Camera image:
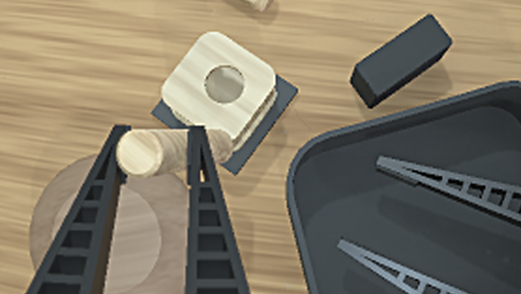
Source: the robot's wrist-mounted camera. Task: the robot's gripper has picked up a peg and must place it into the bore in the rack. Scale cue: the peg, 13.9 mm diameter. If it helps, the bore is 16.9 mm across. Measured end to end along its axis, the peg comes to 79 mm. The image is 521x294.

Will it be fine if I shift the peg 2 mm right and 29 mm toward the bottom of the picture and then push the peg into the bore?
No. That move goes the wrong way. Swing the peg's tail end 10.7° right and 11.1° toward the top of the picture, pivoting on its leading end. Shift the peg 2 mm right and 29 mm toward the top of the picture. Then slide it straight in.

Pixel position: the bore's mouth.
[224, 84]

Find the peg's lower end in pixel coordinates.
[217, 146]

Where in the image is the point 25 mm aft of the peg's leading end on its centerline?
[197, 148]

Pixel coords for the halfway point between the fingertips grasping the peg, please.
[160, 135]

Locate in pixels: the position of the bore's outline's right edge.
[244, 83]

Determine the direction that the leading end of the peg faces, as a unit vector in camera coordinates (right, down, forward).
[0.28, 0.15, 0.95]

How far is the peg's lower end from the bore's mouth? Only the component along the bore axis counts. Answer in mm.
Unclear at this size: about 9 to 36 mm. A closer look would settle it.

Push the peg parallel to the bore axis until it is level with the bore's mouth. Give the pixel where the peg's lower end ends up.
[220, 151]

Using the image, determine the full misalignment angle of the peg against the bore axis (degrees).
15.5
